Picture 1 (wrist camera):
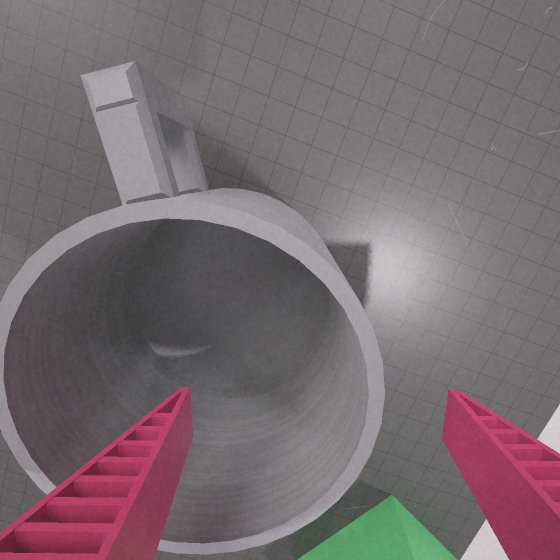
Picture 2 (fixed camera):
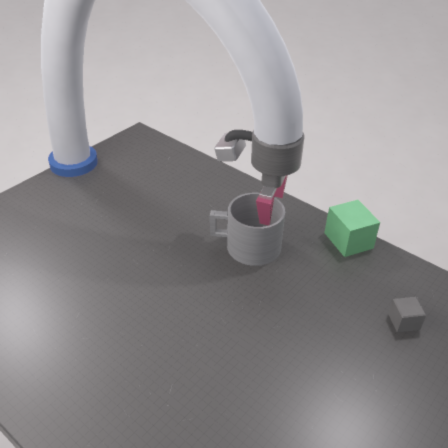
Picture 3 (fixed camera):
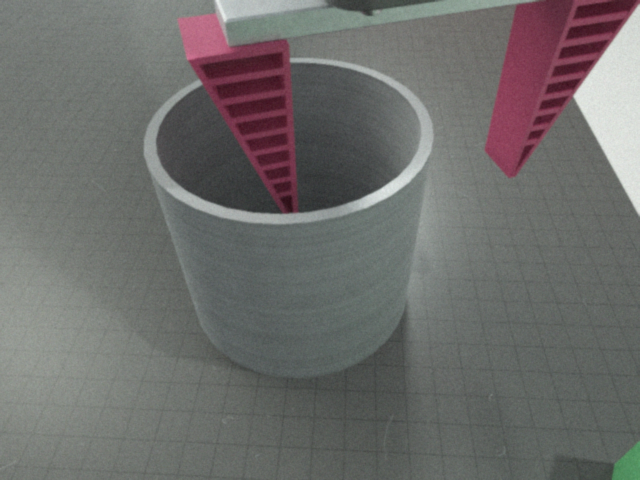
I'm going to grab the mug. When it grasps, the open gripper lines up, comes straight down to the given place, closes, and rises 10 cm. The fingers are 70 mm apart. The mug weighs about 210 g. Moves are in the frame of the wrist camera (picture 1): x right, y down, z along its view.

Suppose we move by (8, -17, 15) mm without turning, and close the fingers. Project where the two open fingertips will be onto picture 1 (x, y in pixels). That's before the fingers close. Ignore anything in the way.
(229, 342) and (450, 344)

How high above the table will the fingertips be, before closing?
37 mm

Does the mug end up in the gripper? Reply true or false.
true

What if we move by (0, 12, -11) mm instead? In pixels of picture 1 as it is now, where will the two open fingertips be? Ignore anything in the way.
(181, 475) and (465, 478)

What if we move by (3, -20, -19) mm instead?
(185, 354) and (492, 357)

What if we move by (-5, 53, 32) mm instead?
(197, 529) and (392, 531)

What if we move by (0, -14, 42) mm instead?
(216, 338) and (397, 339)

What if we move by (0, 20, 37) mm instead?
(214, 431) and (401, 433)

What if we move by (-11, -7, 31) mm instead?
(180, 362) and (375, 364)

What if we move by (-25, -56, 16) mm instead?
(126, 220) and (346, 221)
